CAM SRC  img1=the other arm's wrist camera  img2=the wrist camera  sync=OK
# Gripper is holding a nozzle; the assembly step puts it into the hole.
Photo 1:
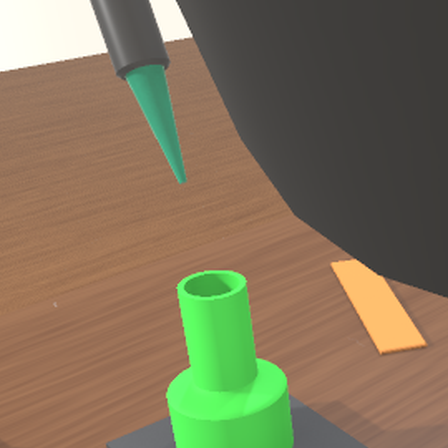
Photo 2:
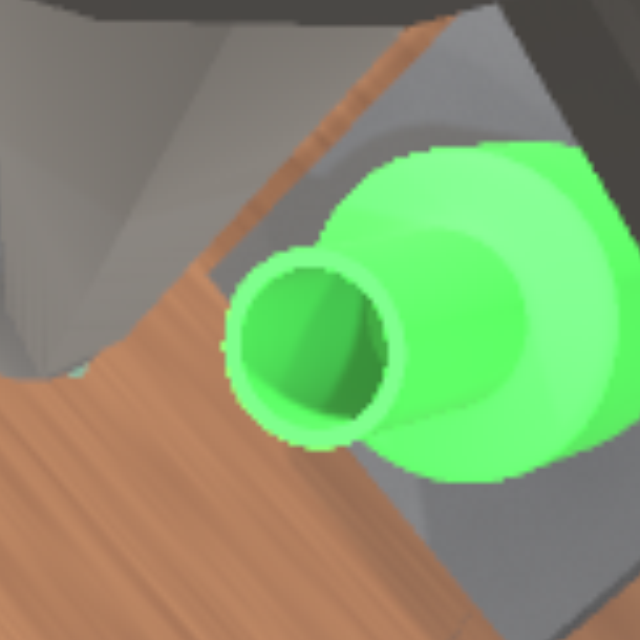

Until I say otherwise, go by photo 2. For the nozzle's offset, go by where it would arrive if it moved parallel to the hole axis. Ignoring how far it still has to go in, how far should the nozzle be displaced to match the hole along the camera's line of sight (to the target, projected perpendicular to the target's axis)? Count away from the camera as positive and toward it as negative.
-6.6 mm
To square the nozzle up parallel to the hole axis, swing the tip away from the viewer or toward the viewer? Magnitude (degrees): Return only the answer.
toward, 28 degrees
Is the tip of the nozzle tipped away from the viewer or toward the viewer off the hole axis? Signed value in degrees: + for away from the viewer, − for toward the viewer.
+28
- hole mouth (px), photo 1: (211, 284)
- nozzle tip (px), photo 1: (183, 182)
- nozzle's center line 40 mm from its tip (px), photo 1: (133, 39)
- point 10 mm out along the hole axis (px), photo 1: (207, 253)
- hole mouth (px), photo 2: (312, 348)
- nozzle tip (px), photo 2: (76, 366)
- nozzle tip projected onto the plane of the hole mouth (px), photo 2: (250, 330)
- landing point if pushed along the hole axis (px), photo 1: (201, 295)
